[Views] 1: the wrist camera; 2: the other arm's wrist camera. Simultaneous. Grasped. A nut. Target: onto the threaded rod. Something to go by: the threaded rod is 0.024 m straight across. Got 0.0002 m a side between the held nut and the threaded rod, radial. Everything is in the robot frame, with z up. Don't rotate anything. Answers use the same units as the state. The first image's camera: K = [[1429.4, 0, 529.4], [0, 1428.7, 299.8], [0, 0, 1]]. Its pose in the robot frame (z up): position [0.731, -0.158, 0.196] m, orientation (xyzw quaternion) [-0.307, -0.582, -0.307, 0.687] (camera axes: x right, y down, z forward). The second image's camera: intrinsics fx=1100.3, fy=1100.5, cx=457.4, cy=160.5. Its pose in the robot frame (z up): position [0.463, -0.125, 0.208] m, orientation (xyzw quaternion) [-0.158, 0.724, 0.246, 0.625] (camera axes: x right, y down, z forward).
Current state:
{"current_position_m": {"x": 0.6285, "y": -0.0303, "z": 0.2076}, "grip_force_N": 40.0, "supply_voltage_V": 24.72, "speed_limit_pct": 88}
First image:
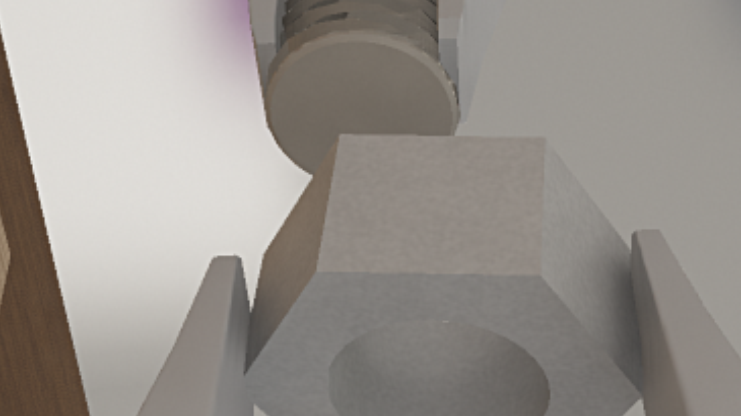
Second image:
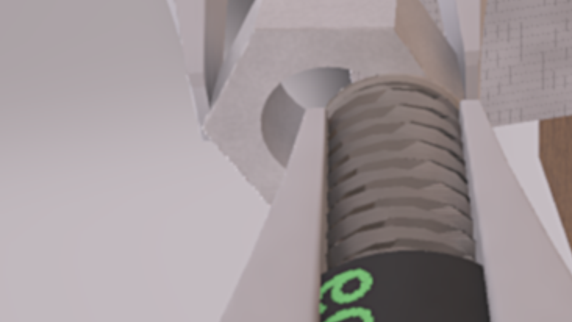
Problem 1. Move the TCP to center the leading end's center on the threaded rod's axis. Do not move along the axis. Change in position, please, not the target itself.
{"x": -0.0024, "y": -0.0094, "z": -0.0107}
